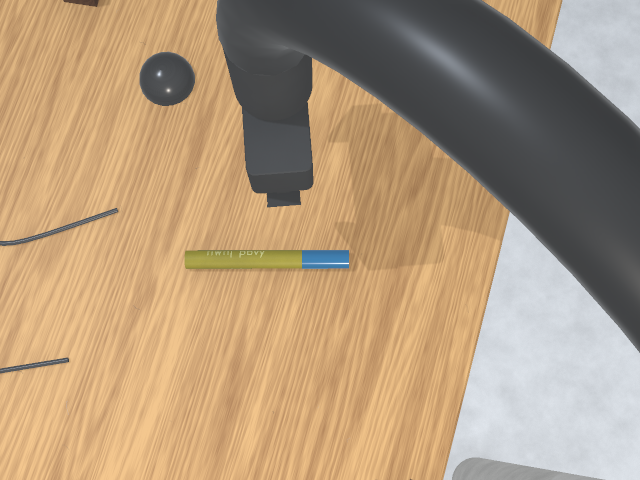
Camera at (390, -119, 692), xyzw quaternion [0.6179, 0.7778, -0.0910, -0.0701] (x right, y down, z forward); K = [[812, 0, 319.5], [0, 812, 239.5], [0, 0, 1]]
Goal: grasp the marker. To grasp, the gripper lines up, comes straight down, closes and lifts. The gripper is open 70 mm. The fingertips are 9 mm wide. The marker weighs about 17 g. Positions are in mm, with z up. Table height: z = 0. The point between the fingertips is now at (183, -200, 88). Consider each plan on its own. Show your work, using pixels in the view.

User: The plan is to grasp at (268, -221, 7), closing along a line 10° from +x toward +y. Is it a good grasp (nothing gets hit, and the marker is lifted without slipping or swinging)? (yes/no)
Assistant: Open fingertips: (236, 301) and (243, 222)
Their height above the table: 7 mm
Way in: clear.
The fingers overlap it by 9 mm from their tips.
Width at the pads: 16 mm
Once gripped, the pads press on it head-on.
Weight: about 17 g
Center of mass: (267, 259), 24 mm horizontally from the middle of where it's gripped
The pads can hold that.
Answer: yes

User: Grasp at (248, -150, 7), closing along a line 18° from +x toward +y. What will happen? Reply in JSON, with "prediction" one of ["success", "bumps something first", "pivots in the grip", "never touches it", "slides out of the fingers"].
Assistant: Open fingertips: (321, 217) and (328, 297)
Their height above the table: 7 mm
Way in: clear.
The fingers overlap it by 9 mm from their tips.
Width at the pads: 16 mm
Once gripped, the pads press on it head-on.
Weight: about 17 g
Center of mass: (267, 259), 49 mm horizontally from the middle of where it's gripped
The pads can hold that.
Answer: {"prediction": "success"}

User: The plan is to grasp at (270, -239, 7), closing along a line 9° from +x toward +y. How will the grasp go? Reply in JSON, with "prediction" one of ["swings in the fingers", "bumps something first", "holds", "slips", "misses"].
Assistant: Open fingertips: (214, 298) and (223, 219)
Their height above the table: 7 mm
Way in: clear.
The fingers overlap it by 9 mm from their tips.
Width at the pads: 16 mm
Once gripped, the pads press on it head-on.
Weight: about 17 g
Center of mass: (267, 259), 42 mm horizontally from the middle of where it's gripped
The pads can hold that.
Answer: {"prediction": "holds"}

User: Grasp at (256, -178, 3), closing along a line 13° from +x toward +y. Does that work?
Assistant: Open fingertips: (291, 299) and (292, 220)
Their height above the table: 3 mm
Way in: clear.
The fingers overlap it by 13 mm from their tips.
Width at the pads: 15 mm
Once gripped, the pads press on it head-on.
Weight: about 17 g
Center of mass: (267, 259), 20 mm horizontally from the middle of where it's gripped
The pads can hold that.
Answer: Yes

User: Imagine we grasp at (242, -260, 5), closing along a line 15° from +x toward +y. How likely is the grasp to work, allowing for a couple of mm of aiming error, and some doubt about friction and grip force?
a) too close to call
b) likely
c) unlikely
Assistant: Open fingertips: (204, 185) and (204, 262)
Their height above the table: 5 mm
Way in: a finger hits the marker at (207, 260).
Answer: c
